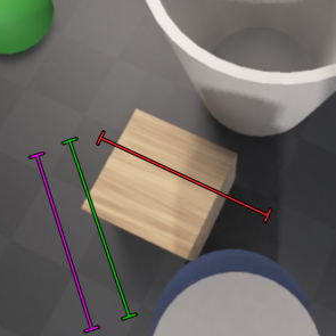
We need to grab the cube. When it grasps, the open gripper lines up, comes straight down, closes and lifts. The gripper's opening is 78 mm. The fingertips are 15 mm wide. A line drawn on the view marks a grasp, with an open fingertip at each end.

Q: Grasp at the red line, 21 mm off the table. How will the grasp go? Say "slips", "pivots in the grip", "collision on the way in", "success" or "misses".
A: success
